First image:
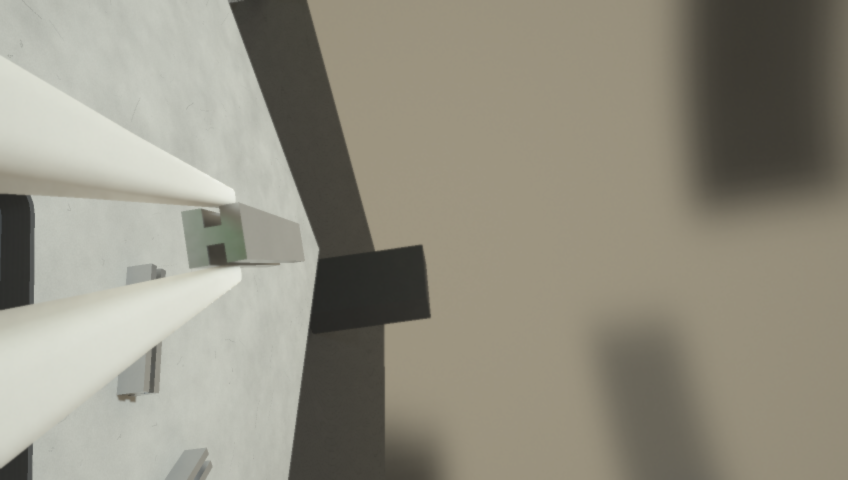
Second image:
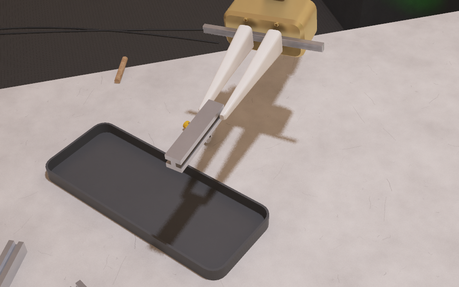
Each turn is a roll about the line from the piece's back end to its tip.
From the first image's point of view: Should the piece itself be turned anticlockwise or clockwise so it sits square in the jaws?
Clockwise
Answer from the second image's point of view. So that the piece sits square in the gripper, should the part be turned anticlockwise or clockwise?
Anticlockwise
